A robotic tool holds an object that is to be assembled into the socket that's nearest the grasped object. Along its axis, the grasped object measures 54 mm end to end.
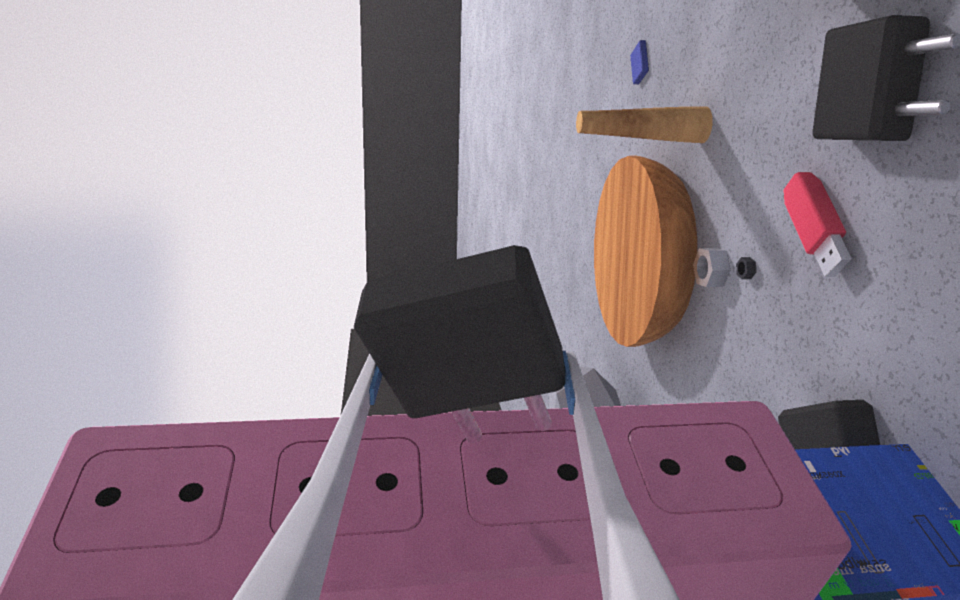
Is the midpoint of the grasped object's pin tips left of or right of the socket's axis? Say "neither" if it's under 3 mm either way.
left
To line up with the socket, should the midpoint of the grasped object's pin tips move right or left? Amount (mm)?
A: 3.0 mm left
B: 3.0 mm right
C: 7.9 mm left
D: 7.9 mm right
D
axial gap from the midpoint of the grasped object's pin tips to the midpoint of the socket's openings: 8.0 mm
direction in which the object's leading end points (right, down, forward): [0.31, 0.71, 0.63]
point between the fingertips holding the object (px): (474, 353)
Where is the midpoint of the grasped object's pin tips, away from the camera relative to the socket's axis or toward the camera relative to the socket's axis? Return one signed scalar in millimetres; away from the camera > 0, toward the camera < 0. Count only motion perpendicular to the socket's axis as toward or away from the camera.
+5.9
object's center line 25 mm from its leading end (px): (480, 369)
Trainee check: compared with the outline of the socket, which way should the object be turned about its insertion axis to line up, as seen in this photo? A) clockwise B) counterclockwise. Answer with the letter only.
B
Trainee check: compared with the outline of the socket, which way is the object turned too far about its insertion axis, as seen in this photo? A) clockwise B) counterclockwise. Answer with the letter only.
A
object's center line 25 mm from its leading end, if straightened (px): (519, 361)
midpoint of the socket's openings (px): (532, 474)
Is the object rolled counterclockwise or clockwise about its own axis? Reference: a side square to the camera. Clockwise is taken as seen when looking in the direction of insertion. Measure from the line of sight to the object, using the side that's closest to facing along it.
clockwise
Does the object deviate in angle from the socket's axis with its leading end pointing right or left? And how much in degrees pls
right, 21°
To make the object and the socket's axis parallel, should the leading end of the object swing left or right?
left
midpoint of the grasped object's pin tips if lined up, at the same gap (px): (536, 454)
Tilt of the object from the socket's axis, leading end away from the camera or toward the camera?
away
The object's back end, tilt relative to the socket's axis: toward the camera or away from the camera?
toward
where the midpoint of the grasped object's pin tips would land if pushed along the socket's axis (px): (506, 451)
